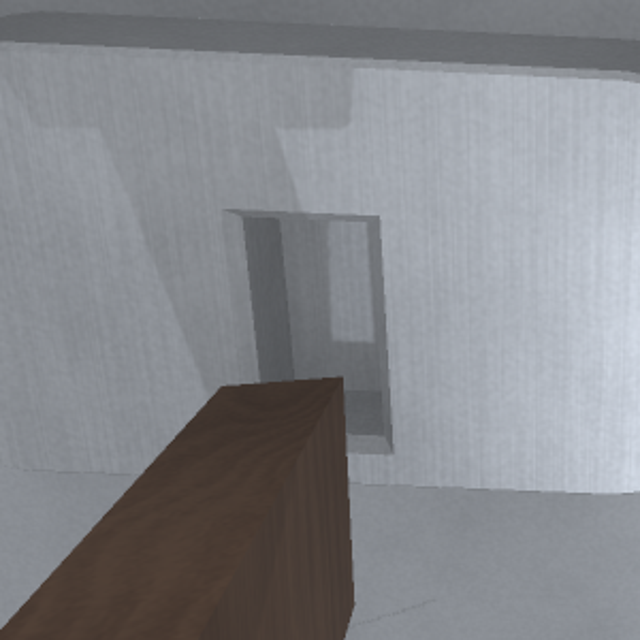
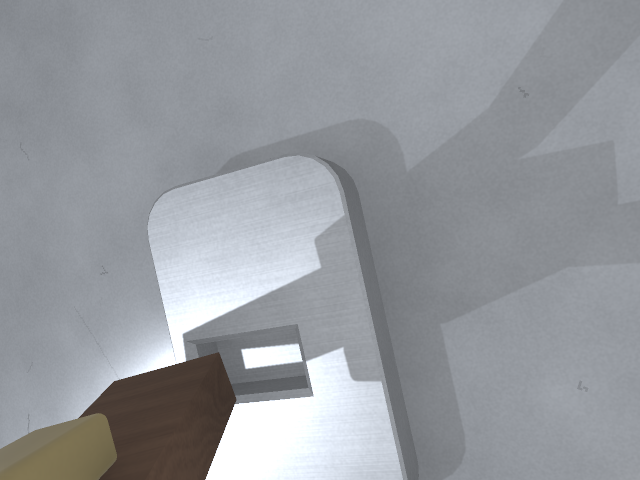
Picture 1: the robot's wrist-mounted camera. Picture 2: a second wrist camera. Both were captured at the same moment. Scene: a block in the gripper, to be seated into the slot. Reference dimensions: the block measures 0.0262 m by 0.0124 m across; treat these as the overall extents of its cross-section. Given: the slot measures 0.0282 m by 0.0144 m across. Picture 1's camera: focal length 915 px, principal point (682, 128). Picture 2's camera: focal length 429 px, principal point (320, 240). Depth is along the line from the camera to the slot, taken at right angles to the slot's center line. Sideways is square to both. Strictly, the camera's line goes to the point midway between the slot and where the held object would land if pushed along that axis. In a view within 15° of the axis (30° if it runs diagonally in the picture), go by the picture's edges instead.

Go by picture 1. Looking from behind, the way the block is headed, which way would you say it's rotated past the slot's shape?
Counterclockwise.
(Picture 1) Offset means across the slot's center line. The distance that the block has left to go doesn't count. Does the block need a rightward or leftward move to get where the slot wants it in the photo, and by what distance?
Leftward, 7.7 mm
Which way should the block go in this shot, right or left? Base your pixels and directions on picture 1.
It should go left.
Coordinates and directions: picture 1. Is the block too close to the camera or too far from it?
Too far
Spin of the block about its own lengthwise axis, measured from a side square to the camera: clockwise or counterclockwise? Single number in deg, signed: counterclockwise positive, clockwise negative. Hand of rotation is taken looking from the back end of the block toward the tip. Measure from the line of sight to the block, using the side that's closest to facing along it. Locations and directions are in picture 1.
29
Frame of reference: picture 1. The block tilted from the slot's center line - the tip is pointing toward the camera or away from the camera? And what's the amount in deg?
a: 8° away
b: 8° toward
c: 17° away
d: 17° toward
c
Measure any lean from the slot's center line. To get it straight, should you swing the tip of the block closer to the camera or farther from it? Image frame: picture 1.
closer
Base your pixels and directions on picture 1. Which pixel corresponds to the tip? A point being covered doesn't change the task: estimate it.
(291, 493)
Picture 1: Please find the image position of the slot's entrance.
(311, 337)
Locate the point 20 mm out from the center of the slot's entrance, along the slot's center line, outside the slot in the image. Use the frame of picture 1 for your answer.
(228, 449)
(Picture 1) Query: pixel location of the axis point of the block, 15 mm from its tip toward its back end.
(253, 567)
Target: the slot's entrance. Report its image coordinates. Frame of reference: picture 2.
(247, 367)
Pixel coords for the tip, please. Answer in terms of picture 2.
(176, 388)
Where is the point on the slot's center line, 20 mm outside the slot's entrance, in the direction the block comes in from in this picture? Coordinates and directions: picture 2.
(201, 403)
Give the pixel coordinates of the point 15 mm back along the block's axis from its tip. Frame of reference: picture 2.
(150, 427)
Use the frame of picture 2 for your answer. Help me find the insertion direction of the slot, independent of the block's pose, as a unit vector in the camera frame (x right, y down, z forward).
[0.30, -0.08, 0.95]
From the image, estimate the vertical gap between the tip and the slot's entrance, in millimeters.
8.7 mm
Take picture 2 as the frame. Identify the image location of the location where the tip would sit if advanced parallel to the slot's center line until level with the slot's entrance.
(197, 374)
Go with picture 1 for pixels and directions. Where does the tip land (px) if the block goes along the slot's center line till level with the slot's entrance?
(321, 443)
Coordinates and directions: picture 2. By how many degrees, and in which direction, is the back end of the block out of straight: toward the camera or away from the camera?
9°, toward the camera
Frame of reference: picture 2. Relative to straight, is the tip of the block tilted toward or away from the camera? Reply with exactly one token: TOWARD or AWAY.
AWAY
